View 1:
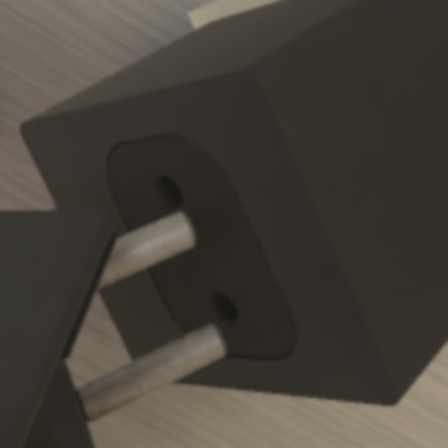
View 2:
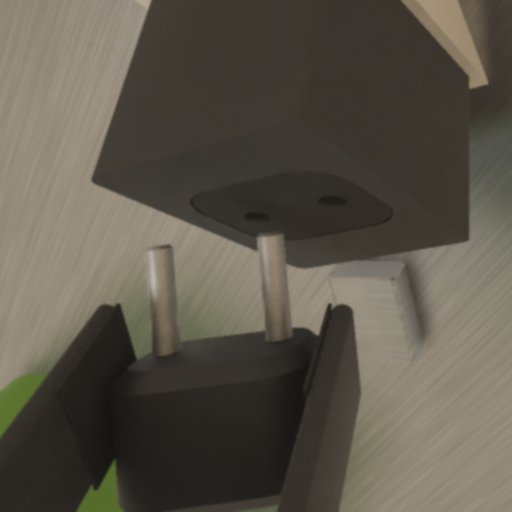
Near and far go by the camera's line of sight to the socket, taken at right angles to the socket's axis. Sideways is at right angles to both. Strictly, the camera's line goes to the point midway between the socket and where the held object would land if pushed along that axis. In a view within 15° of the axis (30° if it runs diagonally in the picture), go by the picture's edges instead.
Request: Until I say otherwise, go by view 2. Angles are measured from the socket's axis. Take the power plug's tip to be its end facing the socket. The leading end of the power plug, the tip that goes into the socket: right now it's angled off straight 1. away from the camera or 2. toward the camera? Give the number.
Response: 2
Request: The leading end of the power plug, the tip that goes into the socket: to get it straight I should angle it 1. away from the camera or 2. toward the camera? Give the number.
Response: 1
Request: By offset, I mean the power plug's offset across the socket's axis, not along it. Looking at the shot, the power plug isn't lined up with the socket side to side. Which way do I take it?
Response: Right
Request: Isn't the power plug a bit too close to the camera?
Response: Yes
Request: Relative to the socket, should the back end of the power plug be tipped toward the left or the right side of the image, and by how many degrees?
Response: Toward the left side, 15.0 degrees
